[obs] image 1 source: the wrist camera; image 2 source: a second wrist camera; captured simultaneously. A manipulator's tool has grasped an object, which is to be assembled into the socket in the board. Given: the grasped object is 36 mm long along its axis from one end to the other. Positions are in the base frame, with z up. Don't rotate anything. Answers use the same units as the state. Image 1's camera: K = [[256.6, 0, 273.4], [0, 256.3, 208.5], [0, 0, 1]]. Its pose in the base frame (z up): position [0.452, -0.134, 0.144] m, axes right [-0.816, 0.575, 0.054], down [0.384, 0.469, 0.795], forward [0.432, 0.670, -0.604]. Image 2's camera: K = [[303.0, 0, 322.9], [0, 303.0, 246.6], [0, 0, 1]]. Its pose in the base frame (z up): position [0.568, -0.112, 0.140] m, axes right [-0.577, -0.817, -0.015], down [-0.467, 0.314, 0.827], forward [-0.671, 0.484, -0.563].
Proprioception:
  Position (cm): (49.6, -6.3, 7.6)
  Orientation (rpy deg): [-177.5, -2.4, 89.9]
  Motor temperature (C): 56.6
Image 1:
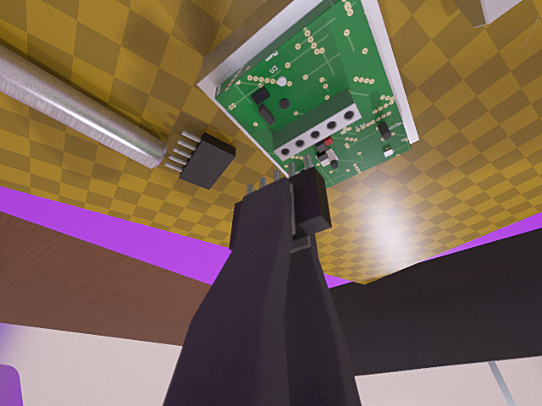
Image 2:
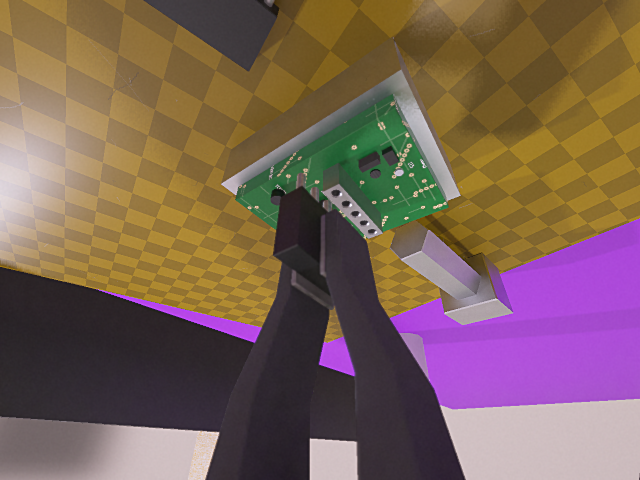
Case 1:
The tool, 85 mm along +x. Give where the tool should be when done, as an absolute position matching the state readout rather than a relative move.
(58.1, -6.3, 7.6)

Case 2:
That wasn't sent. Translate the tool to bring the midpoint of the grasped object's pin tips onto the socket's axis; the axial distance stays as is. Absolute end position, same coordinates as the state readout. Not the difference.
(47.4, -6.3, 7.6)

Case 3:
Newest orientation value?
[-177.5, -2.4, 89.9]
